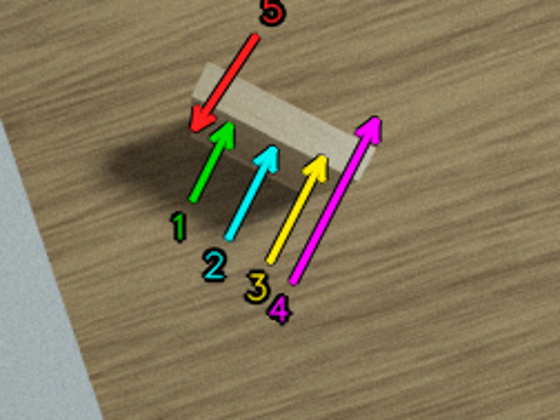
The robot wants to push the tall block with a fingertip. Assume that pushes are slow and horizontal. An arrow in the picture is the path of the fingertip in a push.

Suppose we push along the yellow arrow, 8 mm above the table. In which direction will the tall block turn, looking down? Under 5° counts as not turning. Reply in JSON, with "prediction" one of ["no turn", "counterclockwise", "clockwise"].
{"prediction": "counterclockwise"}
